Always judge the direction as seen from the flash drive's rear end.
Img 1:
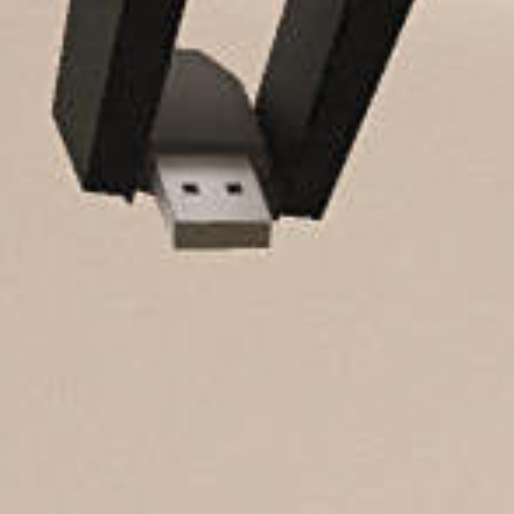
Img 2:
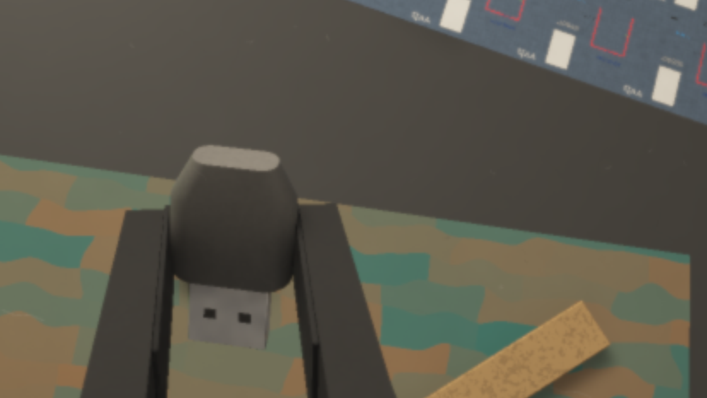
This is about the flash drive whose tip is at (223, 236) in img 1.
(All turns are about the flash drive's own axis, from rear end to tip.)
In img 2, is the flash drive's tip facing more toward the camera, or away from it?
away
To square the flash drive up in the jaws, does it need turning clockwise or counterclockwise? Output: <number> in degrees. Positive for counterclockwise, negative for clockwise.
11
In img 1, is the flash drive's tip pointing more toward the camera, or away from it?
toward
